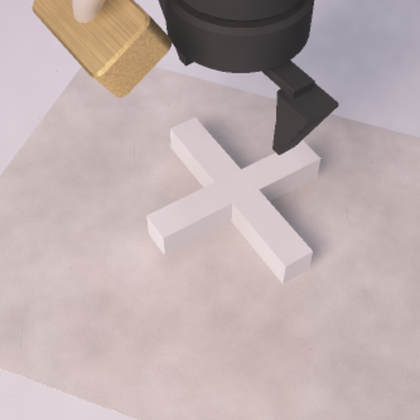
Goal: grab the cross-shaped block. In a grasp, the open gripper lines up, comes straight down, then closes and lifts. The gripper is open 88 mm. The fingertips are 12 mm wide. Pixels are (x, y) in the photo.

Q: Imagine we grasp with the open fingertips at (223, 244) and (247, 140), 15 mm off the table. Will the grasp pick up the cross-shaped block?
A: Yes
